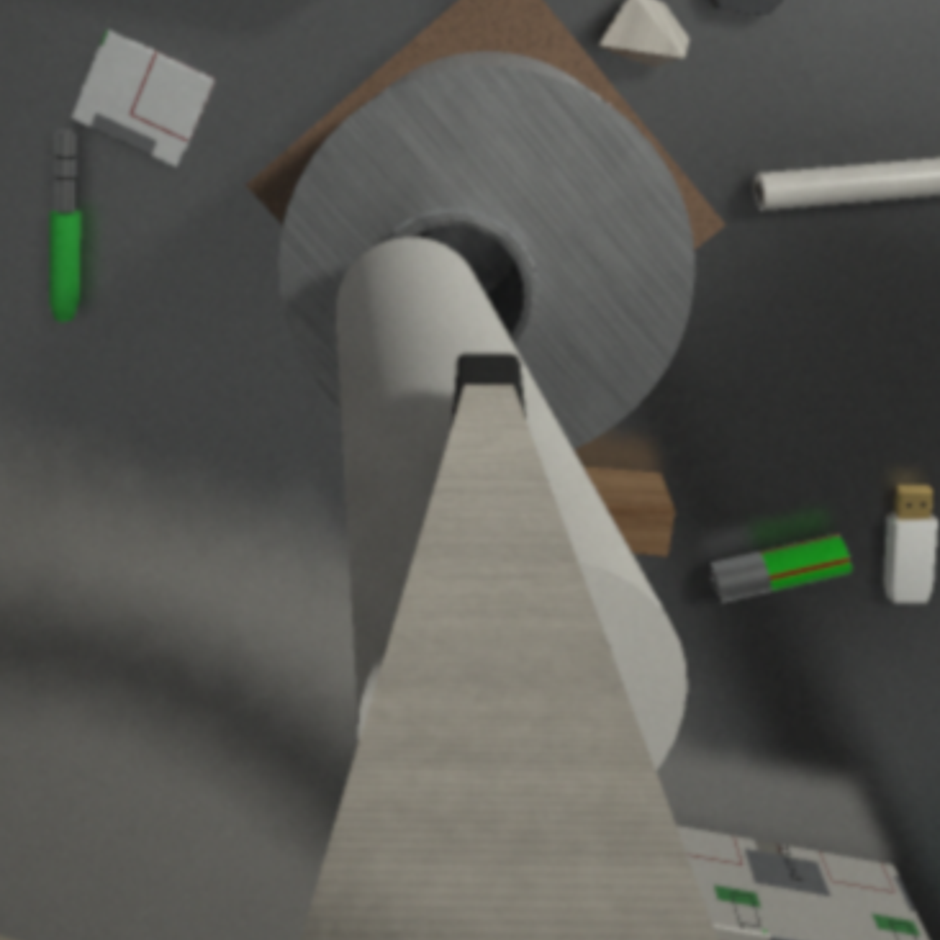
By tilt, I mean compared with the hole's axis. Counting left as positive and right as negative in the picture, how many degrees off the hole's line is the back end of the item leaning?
-10°

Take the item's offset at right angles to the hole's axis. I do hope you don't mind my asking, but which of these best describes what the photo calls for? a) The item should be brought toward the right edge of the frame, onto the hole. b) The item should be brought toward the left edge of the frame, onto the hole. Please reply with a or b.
a
